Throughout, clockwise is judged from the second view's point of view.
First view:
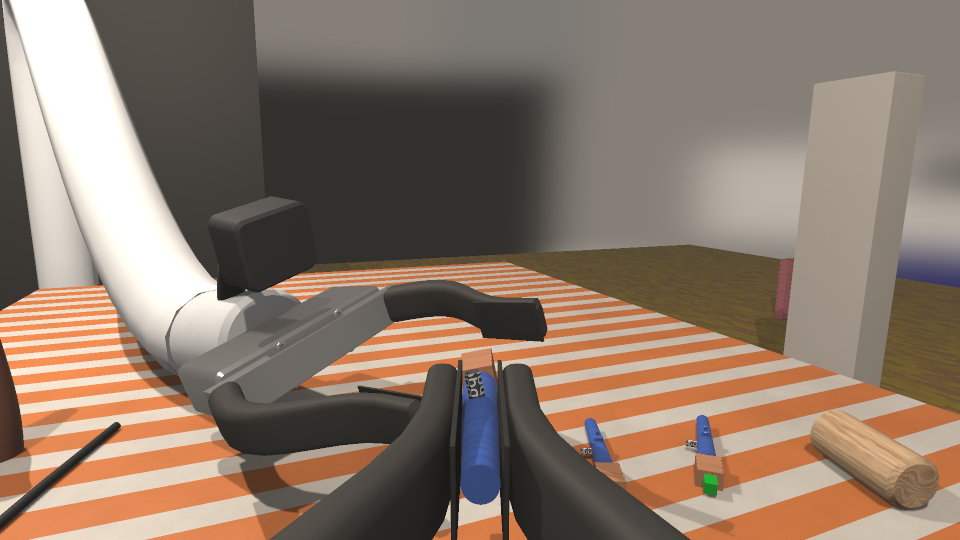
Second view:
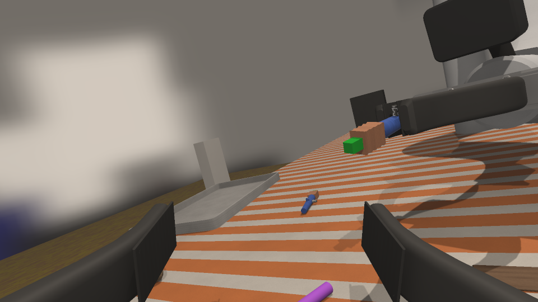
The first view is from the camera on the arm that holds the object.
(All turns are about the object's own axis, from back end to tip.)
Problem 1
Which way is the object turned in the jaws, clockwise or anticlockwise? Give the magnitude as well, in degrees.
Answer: 11° clockwise
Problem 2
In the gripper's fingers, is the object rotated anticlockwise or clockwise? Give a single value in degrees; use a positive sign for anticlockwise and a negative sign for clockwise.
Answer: -11
